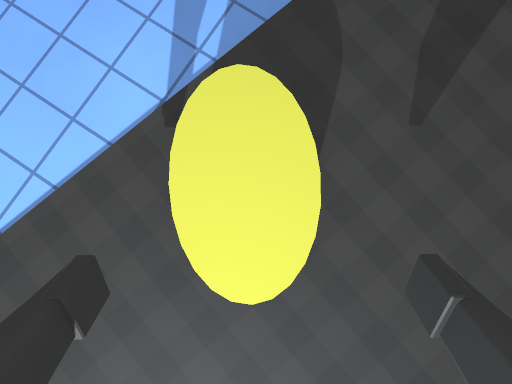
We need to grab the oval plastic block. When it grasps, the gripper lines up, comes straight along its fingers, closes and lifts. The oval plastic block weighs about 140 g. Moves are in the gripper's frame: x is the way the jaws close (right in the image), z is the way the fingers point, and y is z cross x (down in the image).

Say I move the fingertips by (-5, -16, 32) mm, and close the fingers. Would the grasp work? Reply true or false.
true
